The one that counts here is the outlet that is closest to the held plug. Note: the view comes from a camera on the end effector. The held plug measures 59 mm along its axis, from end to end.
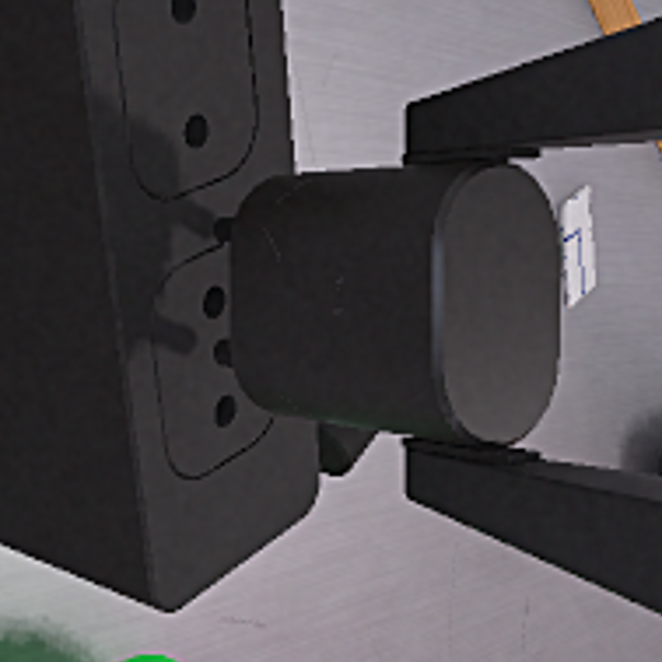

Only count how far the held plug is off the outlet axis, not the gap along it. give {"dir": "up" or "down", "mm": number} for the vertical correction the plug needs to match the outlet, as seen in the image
{"dir": "down", "mm": 10.3}
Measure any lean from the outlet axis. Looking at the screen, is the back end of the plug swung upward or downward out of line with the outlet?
upward
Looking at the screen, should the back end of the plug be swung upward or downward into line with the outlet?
downward
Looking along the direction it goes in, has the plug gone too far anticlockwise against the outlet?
No
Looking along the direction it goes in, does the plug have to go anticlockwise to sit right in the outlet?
Yes
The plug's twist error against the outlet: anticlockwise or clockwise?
The twist error is clockwise.
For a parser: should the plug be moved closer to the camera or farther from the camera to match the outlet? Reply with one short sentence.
It should be moved farther from the camera.
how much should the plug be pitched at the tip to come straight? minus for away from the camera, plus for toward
+16°
